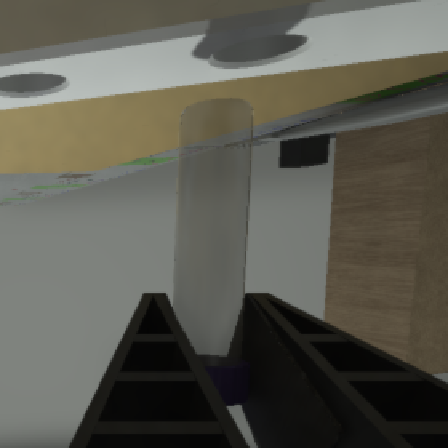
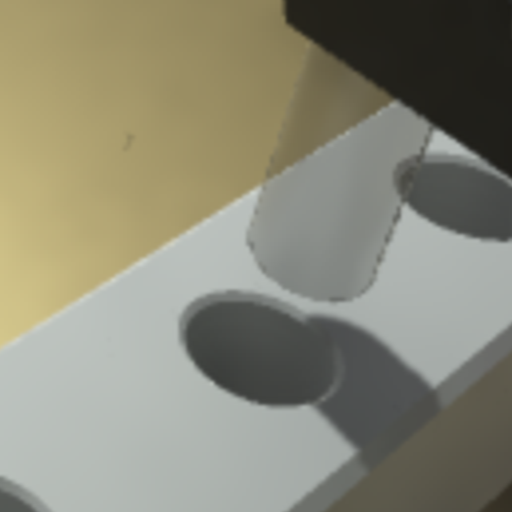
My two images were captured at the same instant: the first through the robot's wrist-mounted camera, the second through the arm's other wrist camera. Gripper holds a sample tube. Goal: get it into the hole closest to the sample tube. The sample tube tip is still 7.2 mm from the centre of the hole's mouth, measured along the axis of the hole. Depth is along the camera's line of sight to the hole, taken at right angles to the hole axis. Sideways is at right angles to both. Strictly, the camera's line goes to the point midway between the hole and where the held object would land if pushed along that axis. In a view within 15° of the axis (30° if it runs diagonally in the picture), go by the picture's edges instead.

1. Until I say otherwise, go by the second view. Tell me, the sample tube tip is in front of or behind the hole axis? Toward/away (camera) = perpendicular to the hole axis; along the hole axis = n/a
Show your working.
The second view: leading end at [307, 261], hole at [259, 346]
The first view: leading end at [216, 109], hole at [258, 53]
Let g be the gap along the axis, d the offset away from the second view's camera, and s the offset to the right in the second view
s ≈ 2.7 mm
In the second view it looks 8.8 mm out along the axis: 0.73 g + 0.68 d - 0.01 s = 8.8
In the first view it looks -5.8 mm across the axis (right is positive): -0.94 d - 0.34 s = -5.8
Solving: g = 7.3 mm, d = 5.2 mm
So: behind
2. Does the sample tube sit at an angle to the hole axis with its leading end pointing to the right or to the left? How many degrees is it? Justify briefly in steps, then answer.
Leading end at [307, 261]
20 mm back along its center line: [367, 94]
If it were straight, that would be at [341, 86]
The difference has a component of 26.9 px to the right
At about 13.16 px/mm, that's 26.9 / 13.16 = 2.0 mm
Its rear end leans asin(2.0 / 20) = 6° that way, so its leading end points to the left
So: 6° left
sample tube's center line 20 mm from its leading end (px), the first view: [210, 238]
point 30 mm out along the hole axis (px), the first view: [251, 254]
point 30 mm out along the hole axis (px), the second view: [306, 83]
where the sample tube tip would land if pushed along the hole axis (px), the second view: [296, 318]
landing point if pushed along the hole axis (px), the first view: [217, 59]
